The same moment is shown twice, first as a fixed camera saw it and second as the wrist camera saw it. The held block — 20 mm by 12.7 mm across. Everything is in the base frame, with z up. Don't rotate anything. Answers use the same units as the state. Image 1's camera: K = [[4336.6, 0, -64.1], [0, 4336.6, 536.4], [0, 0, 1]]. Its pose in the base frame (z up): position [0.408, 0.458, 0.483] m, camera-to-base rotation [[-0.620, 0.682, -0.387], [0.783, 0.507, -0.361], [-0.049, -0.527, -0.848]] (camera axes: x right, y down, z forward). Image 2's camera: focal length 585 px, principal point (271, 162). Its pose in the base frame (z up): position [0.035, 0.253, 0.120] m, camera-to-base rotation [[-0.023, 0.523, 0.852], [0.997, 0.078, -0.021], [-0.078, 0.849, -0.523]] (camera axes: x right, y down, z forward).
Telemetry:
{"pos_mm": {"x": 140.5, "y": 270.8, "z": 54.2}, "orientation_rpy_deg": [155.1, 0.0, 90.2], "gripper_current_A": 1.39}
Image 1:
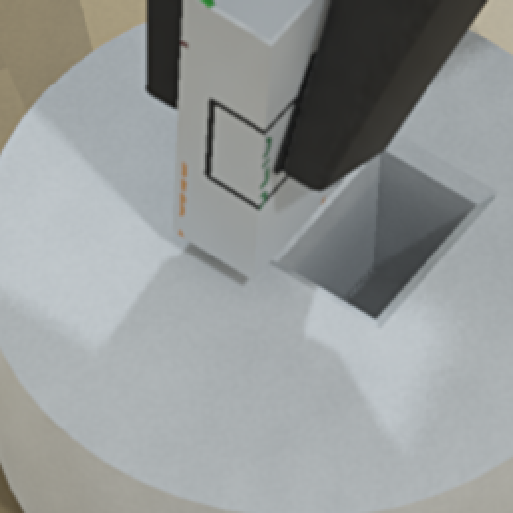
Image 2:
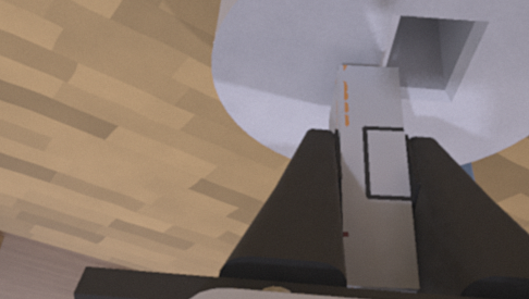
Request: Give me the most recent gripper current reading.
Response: 1.39 A
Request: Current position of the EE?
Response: {"x": 140.5, "y": 270.8, "z": 54.2}
